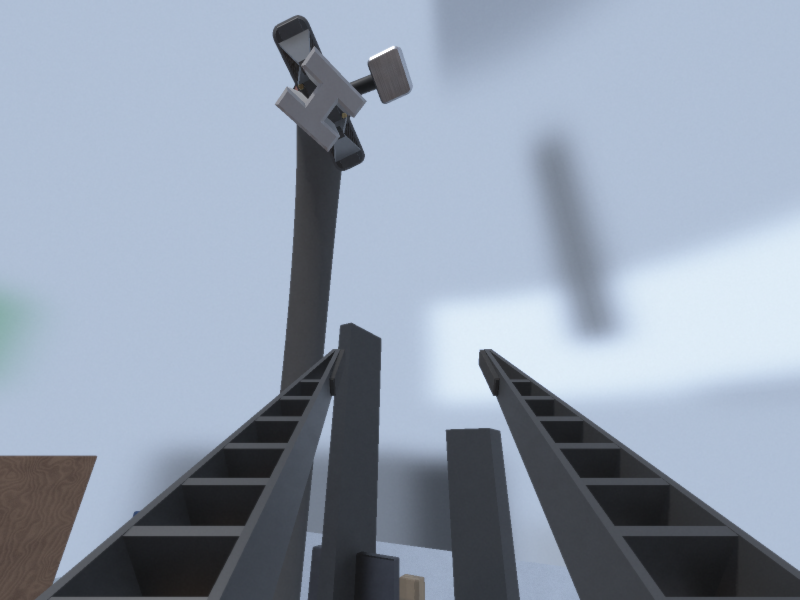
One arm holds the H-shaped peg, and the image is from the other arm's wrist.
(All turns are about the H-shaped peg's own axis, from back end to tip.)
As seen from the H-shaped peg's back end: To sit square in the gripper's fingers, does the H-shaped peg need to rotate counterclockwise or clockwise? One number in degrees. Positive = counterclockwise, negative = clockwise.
25
